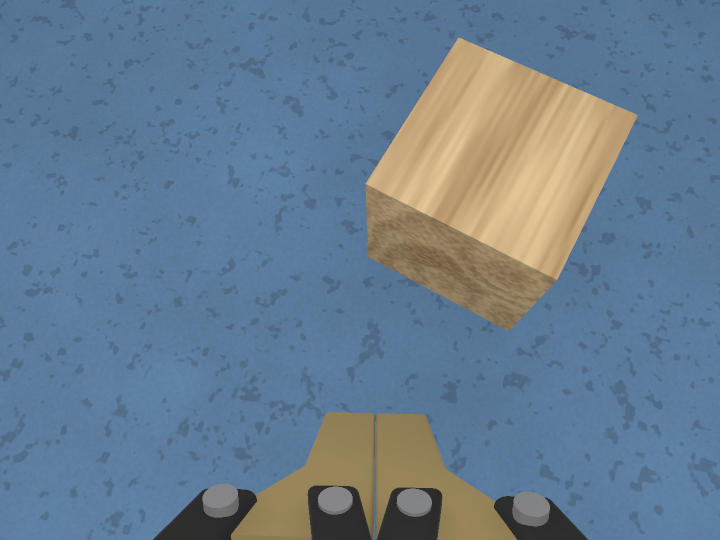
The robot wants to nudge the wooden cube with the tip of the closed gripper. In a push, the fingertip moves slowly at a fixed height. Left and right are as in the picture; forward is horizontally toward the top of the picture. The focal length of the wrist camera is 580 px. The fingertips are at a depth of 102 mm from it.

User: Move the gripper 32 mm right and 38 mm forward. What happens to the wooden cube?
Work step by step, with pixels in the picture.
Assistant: The push goes from (375, 447) to (536, 245).
In the picture, it goes mostly up.
The center of mass is at (485, 194). Projected to the push's height, it's at (480, 207).
The push's line passes right of the center of mass.
Pushing up, right of the center of mass, turns it counterclockwise.
Answer: It slides, and turns counterclockwise by about 40° (seen from above).
